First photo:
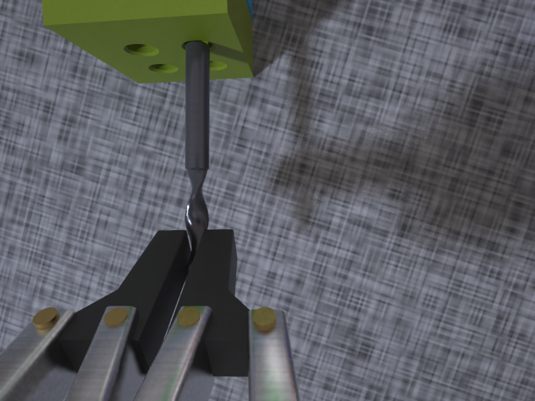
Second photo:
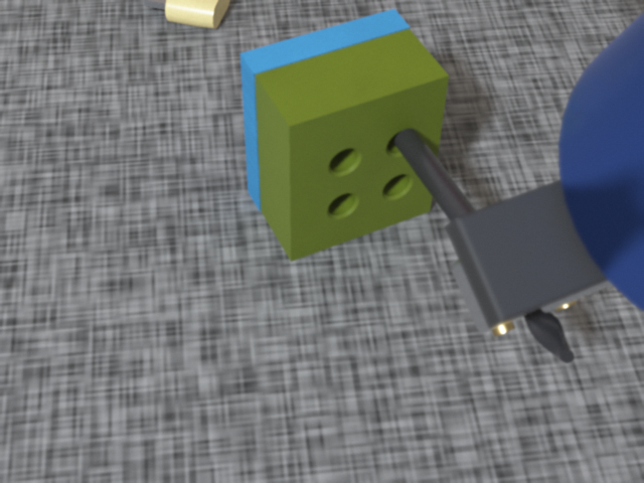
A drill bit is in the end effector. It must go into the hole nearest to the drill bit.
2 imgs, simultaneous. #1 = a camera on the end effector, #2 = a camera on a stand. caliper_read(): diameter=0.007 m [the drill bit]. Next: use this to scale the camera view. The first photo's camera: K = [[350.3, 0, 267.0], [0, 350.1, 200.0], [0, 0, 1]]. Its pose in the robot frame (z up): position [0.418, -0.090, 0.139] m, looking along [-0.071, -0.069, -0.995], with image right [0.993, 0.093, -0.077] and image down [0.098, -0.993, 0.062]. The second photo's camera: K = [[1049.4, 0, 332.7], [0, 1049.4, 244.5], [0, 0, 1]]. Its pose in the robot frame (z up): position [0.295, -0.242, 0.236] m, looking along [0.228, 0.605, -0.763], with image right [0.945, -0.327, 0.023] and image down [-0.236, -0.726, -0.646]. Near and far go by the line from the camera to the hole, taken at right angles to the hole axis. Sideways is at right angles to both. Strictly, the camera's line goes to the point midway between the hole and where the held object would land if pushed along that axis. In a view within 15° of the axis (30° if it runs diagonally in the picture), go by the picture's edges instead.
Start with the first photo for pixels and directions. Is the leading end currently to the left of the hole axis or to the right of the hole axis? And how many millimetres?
0 mm

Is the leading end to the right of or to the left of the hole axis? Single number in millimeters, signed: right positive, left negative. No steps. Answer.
0

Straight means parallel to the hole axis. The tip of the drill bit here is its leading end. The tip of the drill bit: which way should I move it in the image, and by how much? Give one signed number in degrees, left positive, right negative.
3°

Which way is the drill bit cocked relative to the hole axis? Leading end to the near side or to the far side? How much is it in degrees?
far side, 2°

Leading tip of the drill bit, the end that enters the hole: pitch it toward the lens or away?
Toward the lens

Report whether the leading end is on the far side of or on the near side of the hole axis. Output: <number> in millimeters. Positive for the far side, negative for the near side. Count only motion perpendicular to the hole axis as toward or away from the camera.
-3

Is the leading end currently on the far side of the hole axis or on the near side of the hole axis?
near side
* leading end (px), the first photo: (197, 44)
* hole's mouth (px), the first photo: (198, 47)
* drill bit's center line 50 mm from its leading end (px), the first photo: (196, 216)
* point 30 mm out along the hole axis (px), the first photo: (203, 148)
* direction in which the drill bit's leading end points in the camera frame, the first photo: [0.01, -1.00, -0.02]
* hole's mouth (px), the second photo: (402, 143)
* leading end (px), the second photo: (404, 136)
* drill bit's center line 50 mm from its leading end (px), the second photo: (497, 261)
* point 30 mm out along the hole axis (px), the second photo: (457, 217)
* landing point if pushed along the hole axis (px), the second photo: (404, 136)
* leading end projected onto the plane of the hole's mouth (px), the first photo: (197, 43)
